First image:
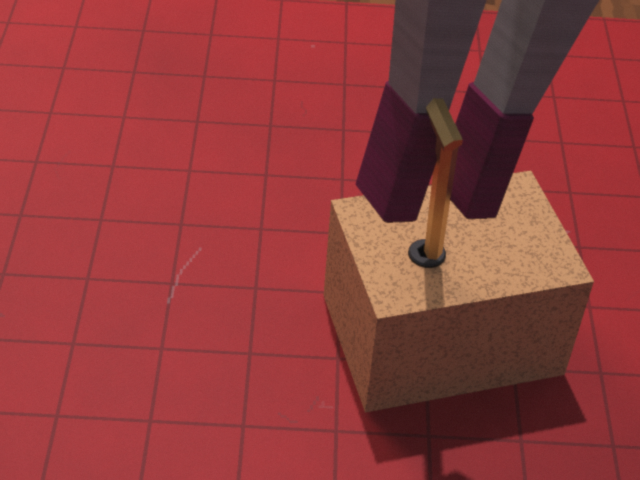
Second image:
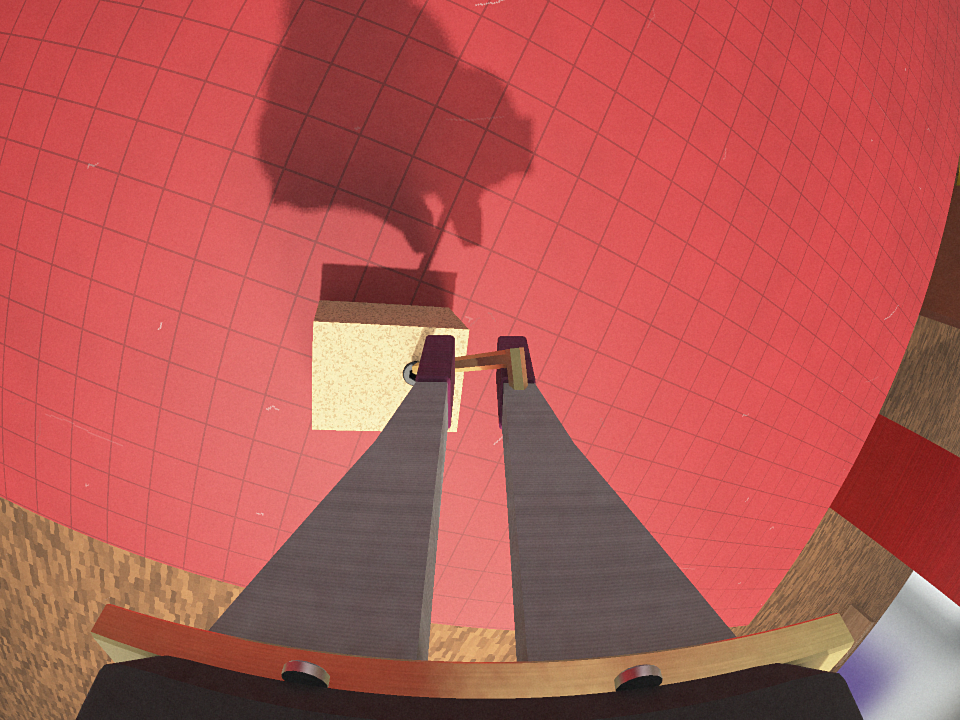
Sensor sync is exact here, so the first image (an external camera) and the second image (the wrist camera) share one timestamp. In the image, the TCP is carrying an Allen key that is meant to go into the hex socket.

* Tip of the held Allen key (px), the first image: (433, 252)
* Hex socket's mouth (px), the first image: (427, 251)
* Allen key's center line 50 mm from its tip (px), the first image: (444, 167)
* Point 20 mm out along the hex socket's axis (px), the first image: (437, 191)
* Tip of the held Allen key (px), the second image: (417, 369)
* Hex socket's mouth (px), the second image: (415, 374)
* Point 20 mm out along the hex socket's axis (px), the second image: (424, 396)
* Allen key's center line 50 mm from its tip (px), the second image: (485, 361)
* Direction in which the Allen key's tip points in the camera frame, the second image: [-0.46, 0.06, 0.88]
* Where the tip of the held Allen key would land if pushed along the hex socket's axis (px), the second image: (416, 366)
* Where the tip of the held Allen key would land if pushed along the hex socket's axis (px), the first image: (431, 259)
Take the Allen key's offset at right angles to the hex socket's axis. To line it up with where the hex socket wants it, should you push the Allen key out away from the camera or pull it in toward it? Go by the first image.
Push out
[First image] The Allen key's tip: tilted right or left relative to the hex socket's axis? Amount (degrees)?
Right, 1°
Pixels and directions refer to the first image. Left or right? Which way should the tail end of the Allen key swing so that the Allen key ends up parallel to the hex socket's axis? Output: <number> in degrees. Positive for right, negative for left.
1
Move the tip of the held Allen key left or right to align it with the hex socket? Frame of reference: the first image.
Left
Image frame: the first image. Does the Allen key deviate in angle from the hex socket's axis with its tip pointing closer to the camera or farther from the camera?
Farther
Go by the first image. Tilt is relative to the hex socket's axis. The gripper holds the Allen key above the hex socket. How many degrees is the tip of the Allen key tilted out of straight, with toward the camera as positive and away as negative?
-25°
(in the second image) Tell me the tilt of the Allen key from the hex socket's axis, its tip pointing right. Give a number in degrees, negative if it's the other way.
-19
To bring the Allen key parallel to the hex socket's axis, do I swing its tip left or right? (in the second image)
Right
